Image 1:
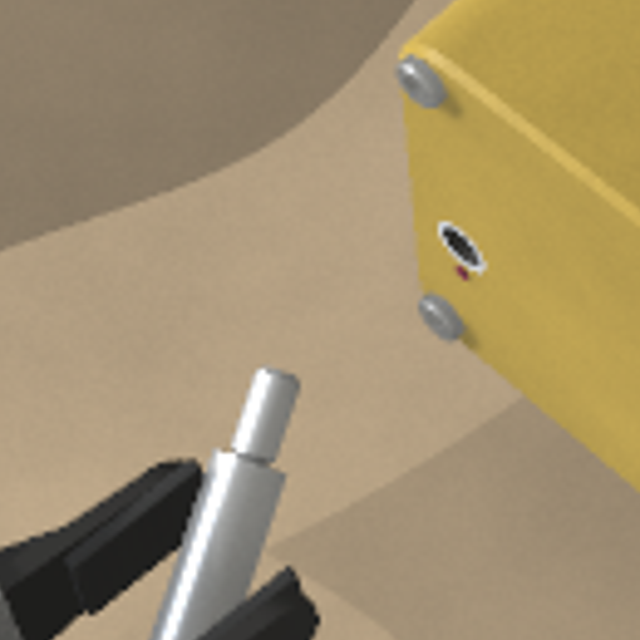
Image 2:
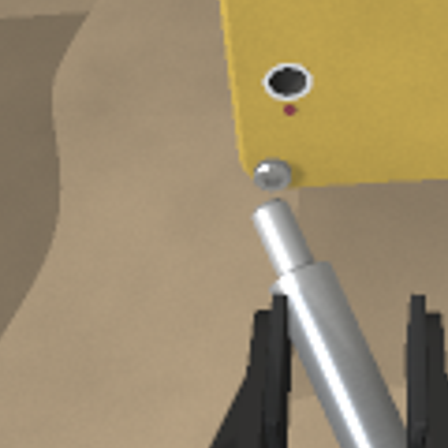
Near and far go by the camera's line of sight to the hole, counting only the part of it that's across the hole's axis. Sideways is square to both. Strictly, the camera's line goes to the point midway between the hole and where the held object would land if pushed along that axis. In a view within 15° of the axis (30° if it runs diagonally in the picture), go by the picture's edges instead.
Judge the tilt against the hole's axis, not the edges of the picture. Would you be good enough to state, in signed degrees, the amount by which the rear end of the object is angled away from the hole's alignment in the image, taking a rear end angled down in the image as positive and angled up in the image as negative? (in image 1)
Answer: +29°
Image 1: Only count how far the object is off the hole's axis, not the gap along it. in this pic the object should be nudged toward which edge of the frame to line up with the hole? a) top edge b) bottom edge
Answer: b
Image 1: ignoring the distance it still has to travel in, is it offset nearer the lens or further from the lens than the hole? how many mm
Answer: further from the lens, 1.4 mm
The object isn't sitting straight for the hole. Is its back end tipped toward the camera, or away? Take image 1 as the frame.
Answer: Away
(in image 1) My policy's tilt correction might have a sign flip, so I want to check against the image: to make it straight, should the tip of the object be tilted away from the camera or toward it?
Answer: The tip should be tilted away from the camera.
